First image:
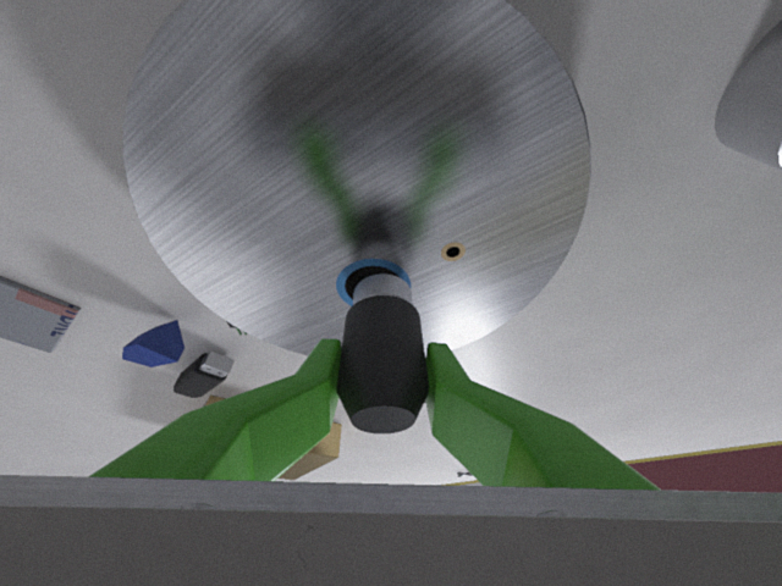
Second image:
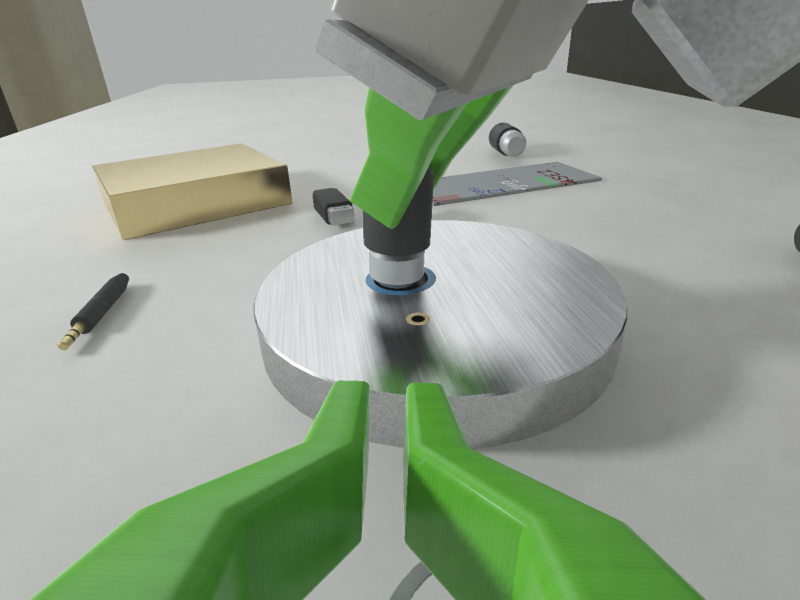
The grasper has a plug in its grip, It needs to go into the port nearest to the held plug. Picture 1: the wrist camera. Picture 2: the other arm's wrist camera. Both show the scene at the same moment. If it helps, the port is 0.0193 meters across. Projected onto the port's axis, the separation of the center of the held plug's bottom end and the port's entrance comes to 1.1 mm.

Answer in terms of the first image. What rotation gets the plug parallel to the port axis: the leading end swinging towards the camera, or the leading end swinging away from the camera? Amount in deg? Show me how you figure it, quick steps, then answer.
Leading end at [382, 290]
30 mm back along its center line: [383, 369]
If it were straight, that would be at [383, 372]
The difference has a component of 3.0 px towards the camera
At about 1.94 px/mm, that's 3.0 / 1.94 = 1.5 mm
Its back end leans asin(1.5 / 30) = 3° that way, so its leading end points away from the camera
Final answer: 3° towards

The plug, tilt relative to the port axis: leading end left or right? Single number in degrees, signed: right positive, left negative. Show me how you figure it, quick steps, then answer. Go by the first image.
Leading end at [382, 290]
30 mm back along its center line: [383, 369]
If it were straight, that would be at [383, 372]
The difference has a component of 0.3 px left
At about 3.86 px/mm, that's 0.3 / 3.86 = 0.1 mm
Its back end leans asin(0.1 / 30) = 0° that way
Final answer: 0

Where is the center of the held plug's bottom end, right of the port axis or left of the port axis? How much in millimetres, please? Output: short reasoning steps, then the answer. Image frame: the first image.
Leading end at [382, 290], port at [373, 287]
Gap along the axis ≈ 1.1 mm
Pushed straight in, it lands at [382, 288]
Its miss has a component of 9.1 px right
Scale that way ≈ 2.99 px/mm
Offset = 9.1 / 2.99 = 3.0 mm
Final answer: 3.0 mm right

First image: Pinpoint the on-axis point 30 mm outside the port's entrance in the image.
[371, 368]

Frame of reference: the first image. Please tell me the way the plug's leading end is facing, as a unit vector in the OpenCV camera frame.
[-0.02, -0.68, 0.73]

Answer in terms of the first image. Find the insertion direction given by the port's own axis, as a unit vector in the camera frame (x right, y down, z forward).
[-0.02, -0.72, 0.69]

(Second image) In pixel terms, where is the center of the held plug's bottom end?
[396, 279]

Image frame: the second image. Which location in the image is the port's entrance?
[400, 278]

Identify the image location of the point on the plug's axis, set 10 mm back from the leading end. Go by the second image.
[396, 252]

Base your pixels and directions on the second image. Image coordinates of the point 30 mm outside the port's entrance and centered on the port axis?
[397, 195]

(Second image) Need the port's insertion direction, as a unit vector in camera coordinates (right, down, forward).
[0.03, 0.87, 0.48]

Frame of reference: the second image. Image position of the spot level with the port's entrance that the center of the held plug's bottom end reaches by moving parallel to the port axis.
[396, 281]

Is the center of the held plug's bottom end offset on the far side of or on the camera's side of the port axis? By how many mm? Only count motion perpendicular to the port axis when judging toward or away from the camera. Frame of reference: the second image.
2.7 mm to the camera's side

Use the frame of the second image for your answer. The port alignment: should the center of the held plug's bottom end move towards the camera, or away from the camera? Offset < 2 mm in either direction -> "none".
Away
